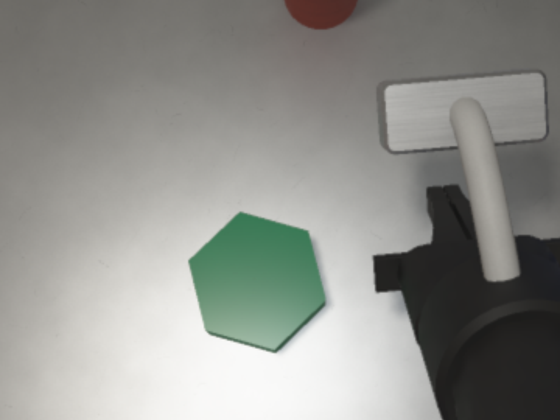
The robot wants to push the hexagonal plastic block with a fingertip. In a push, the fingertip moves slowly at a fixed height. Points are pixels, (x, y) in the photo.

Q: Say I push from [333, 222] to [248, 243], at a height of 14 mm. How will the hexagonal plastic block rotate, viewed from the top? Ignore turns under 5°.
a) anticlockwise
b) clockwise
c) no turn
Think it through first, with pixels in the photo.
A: In the photo, it goes mostly left.
The center of mass is at [258, 283].
The push's line passes above the center of mass.
Pushing left, above the center of mass, turns it counterclockwise.
Answer: a
